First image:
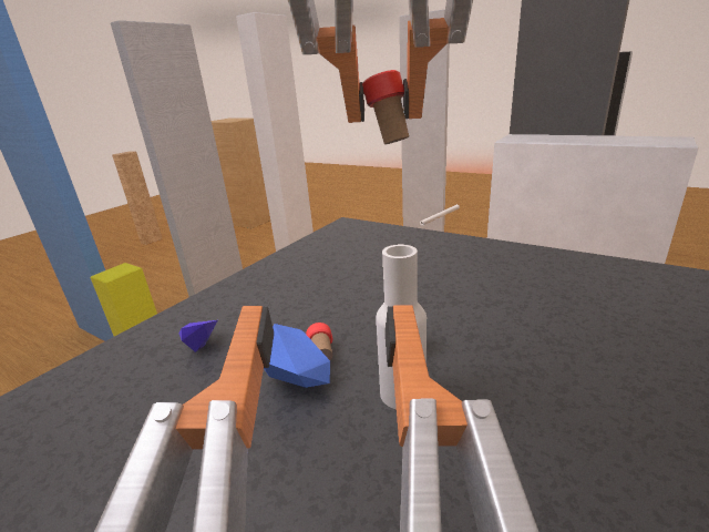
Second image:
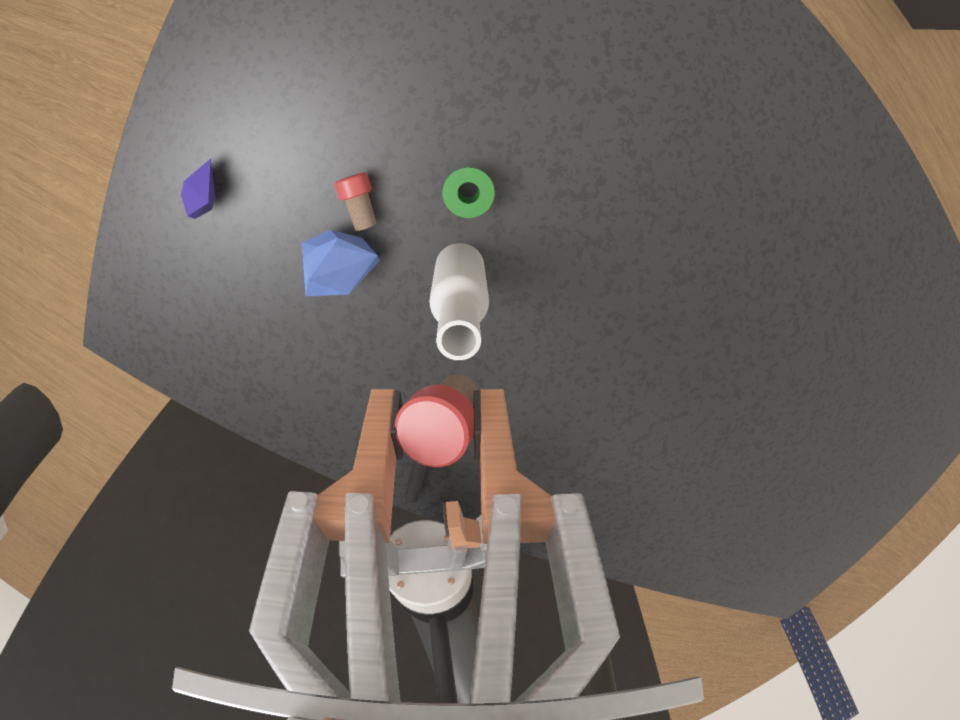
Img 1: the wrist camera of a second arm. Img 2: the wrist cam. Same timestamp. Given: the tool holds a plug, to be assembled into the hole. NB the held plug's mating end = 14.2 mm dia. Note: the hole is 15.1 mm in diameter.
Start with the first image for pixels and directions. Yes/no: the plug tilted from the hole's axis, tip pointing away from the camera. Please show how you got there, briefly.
If it were straight, the plug would be seen about 82° from end-on
It's seen about 95° from end-on
Its tail end leans 95 - 82 = 13° away from the camera, so its tip points towards the camera
=> No
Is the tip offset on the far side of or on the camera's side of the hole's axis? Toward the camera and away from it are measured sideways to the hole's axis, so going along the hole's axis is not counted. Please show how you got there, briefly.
The first image: tip at [396, 140], hole at [399, 251]
The second image: tip at [458, 394], hole at [458, 340]
Let g be the gap along the axis, d the offset away from the first image's camera, and s the offset to the right in the first image
s ≈ -0.1 mm
In the first image it looks 56.9 mm out along the axis: 0.92 g + 0.39 d = 56.9
In the second image it looks 17.0 mm out along the axis: 0.45 g - 0.89 d + 0.02 s = 17.0
Solving: g = 57.6 mm, d = 10.0 mm
=> Far side
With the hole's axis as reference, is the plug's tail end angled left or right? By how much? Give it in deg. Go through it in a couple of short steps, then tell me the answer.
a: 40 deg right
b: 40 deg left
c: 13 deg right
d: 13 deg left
Tip at [396, 140]
30 mm back along its center line: [381, 80]
If it were straight, that would be at [395, 76]
The difference has a component of 14.3 px left
At about 2.04 px/mm, that's 14.3 / 2.04 = 7.0 mm
Its tail end leans asin(7.0 / 30) = 13° that way, so its tip points right
=> d
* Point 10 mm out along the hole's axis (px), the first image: [399, 234]
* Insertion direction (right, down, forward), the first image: [0.06, 0.89, 0.44]
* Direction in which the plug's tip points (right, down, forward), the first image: [0.28, 0.94, 0.19]
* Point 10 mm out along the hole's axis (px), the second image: [458, 351]
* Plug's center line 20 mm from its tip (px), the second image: [441, 417]
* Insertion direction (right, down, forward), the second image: [-0.02, -0.48, 0.88]
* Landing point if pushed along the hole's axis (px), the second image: [459, 319]
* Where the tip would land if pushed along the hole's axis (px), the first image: [399, 244]
